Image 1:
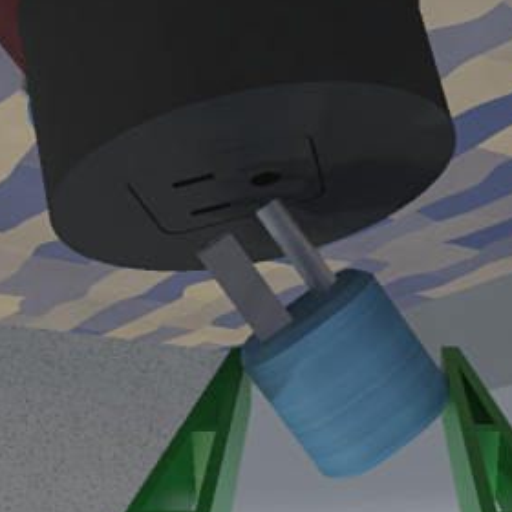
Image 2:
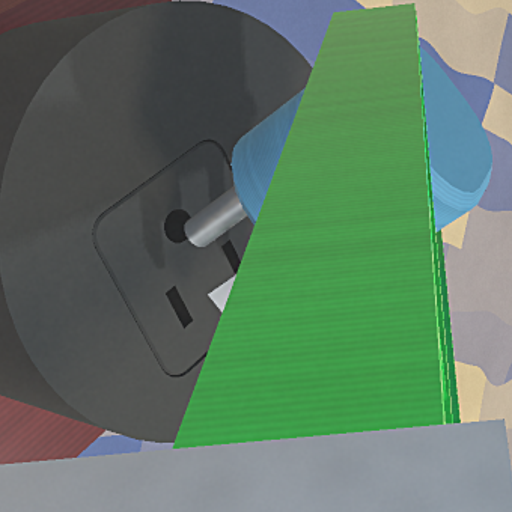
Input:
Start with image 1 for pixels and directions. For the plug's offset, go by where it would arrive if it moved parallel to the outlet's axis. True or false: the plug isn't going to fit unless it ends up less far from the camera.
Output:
False
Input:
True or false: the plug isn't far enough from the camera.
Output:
True
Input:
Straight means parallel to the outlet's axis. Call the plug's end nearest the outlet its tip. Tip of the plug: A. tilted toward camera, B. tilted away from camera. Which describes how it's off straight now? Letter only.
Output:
A
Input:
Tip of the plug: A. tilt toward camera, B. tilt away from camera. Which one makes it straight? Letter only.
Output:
B
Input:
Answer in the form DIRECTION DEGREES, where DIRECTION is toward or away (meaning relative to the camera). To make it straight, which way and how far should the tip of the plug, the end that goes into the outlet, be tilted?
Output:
away 25
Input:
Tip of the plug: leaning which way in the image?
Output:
Left
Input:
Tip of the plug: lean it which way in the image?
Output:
Right
